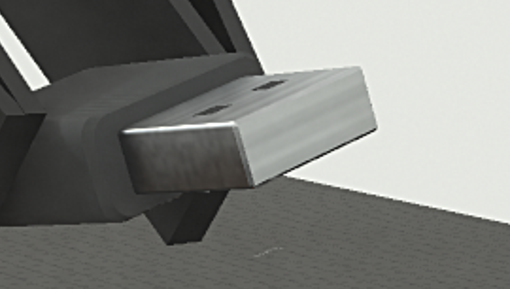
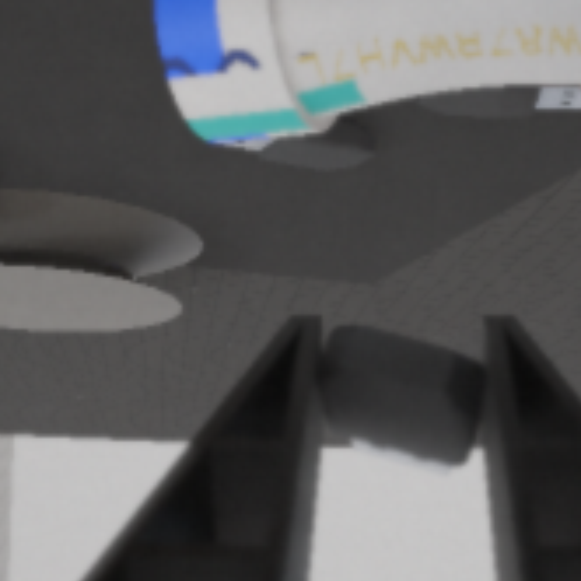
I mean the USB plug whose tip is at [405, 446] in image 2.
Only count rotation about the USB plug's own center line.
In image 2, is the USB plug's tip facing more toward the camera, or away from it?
Away

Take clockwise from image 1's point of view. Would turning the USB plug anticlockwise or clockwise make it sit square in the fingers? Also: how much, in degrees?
16° clockwise

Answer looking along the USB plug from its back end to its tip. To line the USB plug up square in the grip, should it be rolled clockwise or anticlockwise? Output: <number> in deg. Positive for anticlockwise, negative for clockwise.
+16

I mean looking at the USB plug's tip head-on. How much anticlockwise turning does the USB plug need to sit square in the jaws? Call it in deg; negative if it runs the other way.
-16

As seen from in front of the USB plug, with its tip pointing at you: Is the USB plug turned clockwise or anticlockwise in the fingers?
Anticlockwise
